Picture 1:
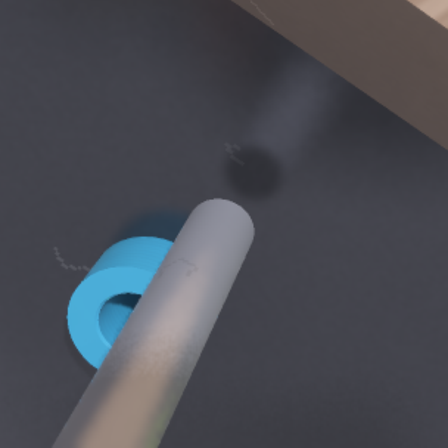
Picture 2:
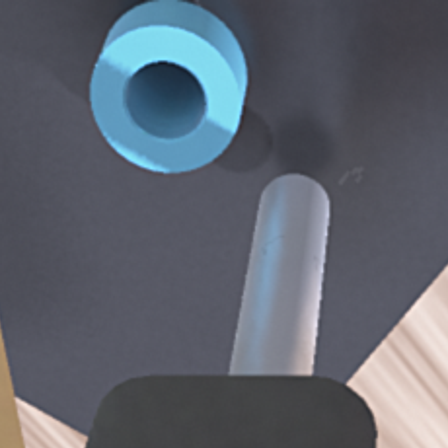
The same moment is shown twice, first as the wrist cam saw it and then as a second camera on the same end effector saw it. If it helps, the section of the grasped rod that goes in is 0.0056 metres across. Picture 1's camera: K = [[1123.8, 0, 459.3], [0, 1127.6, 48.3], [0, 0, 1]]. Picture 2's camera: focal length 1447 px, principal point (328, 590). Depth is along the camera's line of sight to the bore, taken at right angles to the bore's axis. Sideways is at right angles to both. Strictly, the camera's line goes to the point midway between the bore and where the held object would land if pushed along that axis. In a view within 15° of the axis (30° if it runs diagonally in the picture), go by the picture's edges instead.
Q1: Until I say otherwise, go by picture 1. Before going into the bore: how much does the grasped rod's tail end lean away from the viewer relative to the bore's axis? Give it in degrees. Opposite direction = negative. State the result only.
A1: 0
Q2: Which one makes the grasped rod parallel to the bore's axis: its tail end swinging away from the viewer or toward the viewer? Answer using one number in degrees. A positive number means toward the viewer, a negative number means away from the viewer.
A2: 0
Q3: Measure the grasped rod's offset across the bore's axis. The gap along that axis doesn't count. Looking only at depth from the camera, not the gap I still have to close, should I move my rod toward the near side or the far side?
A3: Toward the far side.
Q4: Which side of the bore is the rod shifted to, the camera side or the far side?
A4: The camera side, 12.7 mm.
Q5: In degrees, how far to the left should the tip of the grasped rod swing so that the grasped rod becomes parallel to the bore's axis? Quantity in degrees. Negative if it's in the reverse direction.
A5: -1
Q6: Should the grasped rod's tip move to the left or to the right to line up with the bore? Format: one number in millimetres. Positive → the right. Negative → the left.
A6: -2.1
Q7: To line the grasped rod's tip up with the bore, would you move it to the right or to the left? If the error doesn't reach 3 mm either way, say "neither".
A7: neither
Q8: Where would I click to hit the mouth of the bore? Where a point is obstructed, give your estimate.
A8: (132, 325)
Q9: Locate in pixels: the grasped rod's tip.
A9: (220, 229)
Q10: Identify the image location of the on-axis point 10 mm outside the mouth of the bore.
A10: (87, 396)
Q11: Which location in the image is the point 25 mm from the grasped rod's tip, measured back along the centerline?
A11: (119, 422)
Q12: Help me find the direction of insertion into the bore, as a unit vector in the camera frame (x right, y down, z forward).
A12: [0.07, -0.31, 0.95]
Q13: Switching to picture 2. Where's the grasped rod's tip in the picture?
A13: (294, 206)
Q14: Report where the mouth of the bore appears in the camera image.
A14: (165, 101)
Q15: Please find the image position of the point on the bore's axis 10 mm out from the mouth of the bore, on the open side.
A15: (148, 158)
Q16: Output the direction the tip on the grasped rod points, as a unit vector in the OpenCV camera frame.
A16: [0.05, -0.68, 0.73]
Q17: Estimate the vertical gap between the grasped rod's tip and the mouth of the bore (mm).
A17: 0.2 mm
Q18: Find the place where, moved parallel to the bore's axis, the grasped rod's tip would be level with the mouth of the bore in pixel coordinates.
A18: (294, 205)
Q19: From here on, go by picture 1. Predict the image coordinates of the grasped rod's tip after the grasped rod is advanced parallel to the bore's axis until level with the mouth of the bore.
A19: (221, 228)
